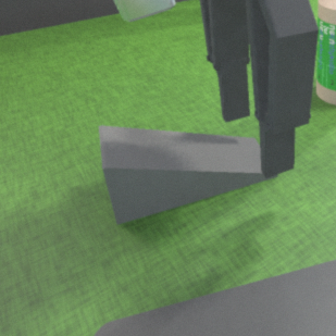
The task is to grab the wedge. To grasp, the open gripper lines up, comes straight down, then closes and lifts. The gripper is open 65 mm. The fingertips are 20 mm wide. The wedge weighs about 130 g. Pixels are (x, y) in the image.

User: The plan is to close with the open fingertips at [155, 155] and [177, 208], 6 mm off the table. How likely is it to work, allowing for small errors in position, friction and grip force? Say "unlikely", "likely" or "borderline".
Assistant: likely
